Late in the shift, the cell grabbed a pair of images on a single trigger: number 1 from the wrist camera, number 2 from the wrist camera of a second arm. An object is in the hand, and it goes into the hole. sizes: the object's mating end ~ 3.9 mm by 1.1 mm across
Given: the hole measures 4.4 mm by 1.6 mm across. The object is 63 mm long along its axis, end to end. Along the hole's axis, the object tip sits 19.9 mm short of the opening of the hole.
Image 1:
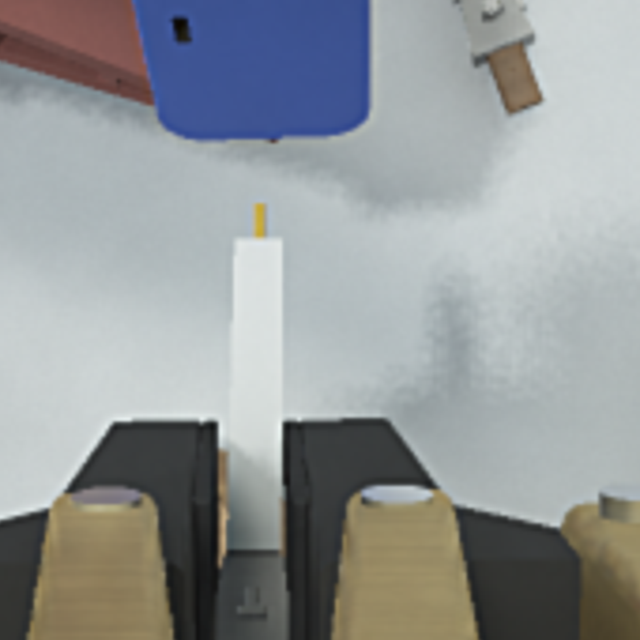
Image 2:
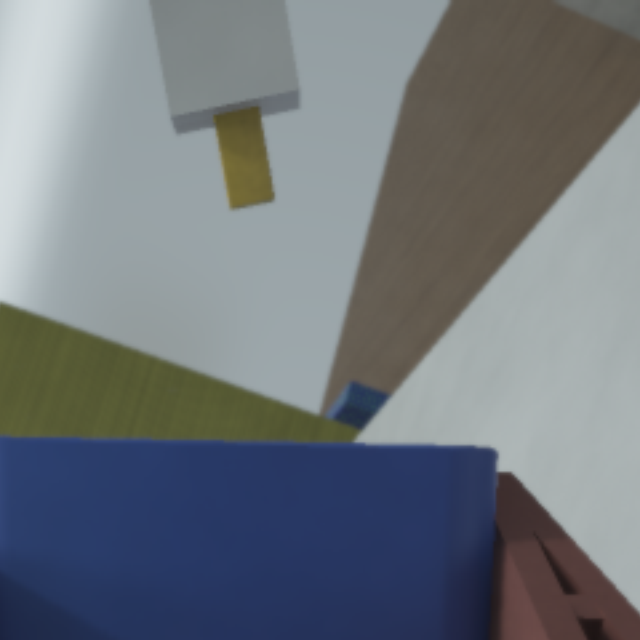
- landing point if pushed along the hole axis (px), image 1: [260, 38]

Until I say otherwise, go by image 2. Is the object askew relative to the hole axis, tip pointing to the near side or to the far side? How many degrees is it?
0 degrees
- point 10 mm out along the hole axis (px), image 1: [180, 117]
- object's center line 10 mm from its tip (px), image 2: [230, 78]
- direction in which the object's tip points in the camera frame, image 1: [0.03, -0.86, 0.50]
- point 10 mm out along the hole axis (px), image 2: [227, 311]
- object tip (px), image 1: [259, 215]

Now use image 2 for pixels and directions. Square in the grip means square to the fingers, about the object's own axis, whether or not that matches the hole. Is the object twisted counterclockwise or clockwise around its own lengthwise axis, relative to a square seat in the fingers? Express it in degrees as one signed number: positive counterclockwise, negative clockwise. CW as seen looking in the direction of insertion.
0

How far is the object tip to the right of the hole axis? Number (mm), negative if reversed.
1.9

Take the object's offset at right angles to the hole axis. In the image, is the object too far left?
No

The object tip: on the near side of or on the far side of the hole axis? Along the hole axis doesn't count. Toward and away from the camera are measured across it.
far side

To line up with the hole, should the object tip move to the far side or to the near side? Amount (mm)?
7.7 mm to the near side
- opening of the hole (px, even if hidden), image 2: [224, 443]
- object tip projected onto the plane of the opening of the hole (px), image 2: [247, 448]
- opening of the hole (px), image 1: [181, 30]

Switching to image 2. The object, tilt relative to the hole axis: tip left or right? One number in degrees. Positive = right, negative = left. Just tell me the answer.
11
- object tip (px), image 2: [252, 204]
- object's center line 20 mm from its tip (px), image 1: [256, 386]
